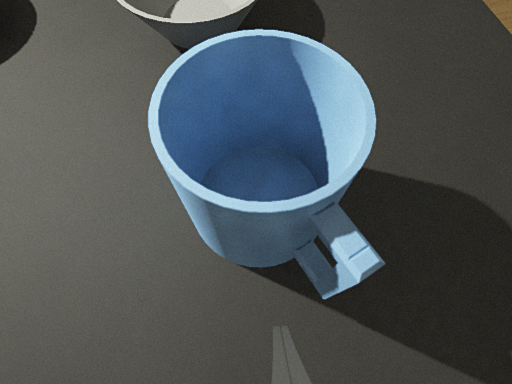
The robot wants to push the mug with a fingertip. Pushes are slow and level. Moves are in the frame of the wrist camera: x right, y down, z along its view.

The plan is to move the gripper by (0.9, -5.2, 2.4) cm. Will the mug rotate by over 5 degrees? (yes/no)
yes

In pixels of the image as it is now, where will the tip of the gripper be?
(294, 197)

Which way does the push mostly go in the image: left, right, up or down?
up

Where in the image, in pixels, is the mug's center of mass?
(265, 181)

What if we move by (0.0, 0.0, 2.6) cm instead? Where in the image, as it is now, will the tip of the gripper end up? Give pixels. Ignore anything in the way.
(275, 310)

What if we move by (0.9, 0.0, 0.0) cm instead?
(303, 336)

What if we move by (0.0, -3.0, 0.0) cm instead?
(279, 256)

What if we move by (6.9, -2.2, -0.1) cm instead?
(463, 278)

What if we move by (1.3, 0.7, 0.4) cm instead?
(311, 348)
